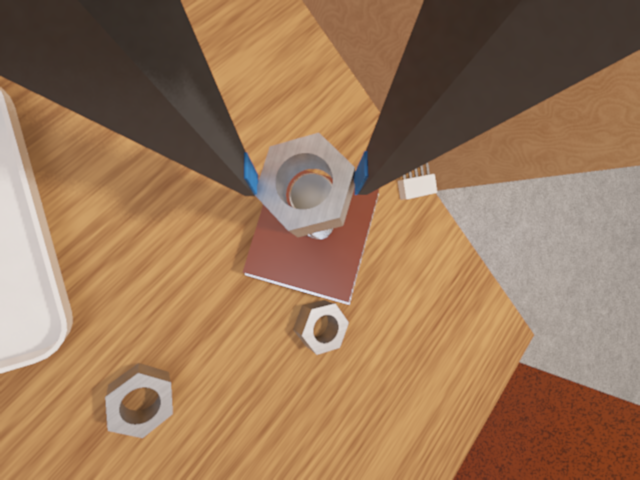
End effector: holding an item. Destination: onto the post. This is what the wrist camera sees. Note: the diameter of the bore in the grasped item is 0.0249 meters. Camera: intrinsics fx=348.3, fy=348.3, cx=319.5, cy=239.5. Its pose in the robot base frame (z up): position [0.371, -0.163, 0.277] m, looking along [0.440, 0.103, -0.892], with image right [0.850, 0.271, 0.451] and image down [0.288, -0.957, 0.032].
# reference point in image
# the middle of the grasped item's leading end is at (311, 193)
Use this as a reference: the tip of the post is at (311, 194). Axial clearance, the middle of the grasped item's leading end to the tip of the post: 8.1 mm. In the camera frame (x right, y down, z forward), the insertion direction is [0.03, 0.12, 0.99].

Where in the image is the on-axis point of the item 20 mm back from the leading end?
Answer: (303, 181)
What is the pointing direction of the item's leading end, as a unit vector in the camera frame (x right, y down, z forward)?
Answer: [0.13, 0.13, 0.98]
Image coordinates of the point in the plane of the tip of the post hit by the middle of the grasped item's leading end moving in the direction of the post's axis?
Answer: (312, 197)
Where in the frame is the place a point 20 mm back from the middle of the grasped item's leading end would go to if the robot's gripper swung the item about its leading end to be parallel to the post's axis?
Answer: (308, 182)
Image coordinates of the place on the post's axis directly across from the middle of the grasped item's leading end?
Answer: (311, 190)
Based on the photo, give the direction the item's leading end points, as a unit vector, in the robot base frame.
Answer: [0.58, 0.01, -0.81]
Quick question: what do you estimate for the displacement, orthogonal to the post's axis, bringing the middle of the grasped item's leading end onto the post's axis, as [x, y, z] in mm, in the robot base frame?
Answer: [-0.5, 1.4, -0.3]
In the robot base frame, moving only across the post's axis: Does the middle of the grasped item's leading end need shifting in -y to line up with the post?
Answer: no
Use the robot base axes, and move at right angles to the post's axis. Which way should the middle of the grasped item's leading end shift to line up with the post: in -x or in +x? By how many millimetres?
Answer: -x, 0.5 mm
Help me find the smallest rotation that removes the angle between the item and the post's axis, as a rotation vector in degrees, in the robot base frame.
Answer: [0, 6, 0]
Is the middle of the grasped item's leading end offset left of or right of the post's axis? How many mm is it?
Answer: right, 0.1 mm
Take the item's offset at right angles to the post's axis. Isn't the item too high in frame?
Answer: No
